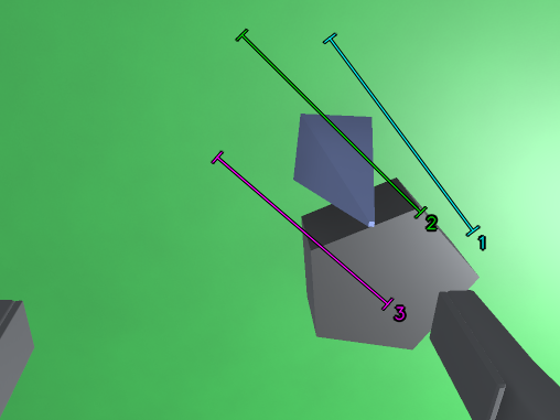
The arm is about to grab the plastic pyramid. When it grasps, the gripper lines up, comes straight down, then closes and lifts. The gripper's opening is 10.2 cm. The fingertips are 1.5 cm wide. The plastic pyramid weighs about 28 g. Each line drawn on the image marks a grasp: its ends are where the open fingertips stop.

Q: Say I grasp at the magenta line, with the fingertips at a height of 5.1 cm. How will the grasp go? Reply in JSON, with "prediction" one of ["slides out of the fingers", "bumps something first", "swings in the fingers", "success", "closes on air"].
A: {"prediction": "closes on air"}
